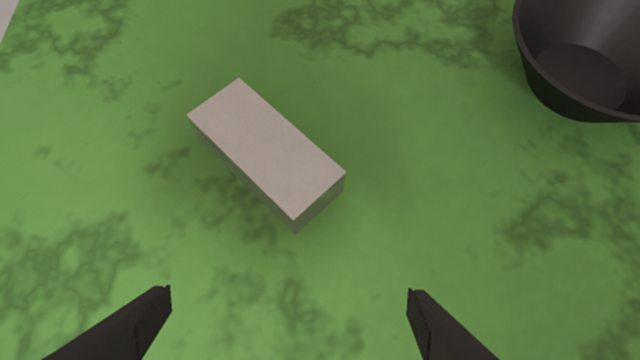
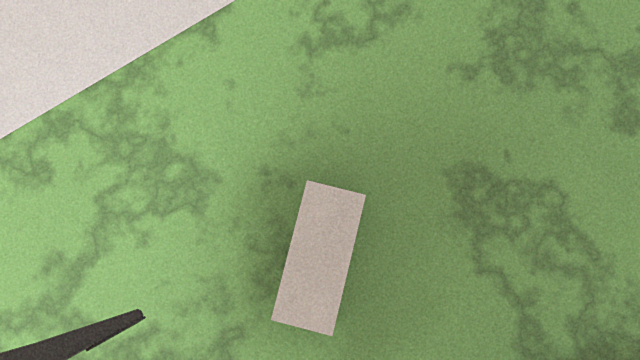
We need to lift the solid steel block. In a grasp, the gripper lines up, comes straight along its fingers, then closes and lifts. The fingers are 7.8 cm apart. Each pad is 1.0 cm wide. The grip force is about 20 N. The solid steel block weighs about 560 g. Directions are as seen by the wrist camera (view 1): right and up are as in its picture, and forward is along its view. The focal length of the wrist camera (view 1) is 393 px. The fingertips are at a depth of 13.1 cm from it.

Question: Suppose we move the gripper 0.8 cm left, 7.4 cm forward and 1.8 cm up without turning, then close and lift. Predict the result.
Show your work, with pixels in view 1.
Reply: Open fingertips: (209, 220) and (360, 223)
Their height above the table: 0.7 cm
Way in: clear.
The fingers overlap it by 1.3 cm from their tips.
They meet a corner or a slope.
That's too steep for friction to hold.
Answer: It slips out as the fingers close.

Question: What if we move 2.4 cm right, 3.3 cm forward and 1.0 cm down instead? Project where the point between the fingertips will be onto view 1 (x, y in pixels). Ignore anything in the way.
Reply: (353, 300)

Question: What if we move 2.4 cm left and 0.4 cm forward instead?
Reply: (220, 295)

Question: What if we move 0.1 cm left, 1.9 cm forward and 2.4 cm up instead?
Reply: (289, 220)
